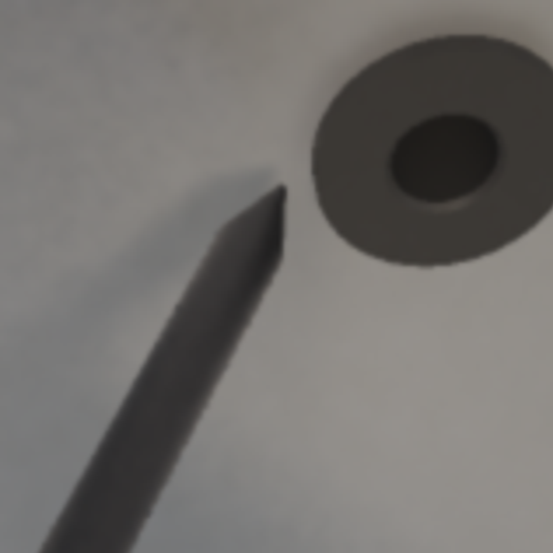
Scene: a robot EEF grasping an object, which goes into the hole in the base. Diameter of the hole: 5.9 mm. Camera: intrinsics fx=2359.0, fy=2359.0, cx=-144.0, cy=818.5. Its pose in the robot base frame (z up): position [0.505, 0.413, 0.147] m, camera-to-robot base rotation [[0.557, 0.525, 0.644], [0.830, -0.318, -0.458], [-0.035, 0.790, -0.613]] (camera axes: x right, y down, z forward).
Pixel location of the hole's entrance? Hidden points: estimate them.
(445, 164)
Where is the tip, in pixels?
(281, 188)
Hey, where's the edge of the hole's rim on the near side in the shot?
(440, 120)
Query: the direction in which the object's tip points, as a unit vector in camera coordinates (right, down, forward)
[0.41, -0.71, 0.57]
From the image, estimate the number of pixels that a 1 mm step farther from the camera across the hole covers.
14.6
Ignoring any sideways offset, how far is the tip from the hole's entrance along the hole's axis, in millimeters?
3 mm
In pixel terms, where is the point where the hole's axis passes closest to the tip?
(451, 196)
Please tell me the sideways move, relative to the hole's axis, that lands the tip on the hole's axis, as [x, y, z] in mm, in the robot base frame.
[5.4, 7.6, 0.0]
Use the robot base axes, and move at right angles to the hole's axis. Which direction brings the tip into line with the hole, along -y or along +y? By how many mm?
+y, 8 mm
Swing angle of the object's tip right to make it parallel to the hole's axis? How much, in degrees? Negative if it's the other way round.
-21
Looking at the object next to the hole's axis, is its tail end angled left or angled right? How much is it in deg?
Left, 21 degrees
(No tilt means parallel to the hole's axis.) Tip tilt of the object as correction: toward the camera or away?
As correction, the tip should be tilted 7° toward the camera.
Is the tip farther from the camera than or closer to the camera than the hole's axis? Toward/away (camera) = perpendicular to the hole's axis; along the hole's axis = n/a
Closer
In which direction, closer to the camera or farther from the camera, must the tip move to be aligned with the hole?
Farther
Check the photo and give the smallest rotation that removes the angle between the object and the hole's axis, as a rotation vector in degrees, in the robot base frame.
[-18, 13, 0]
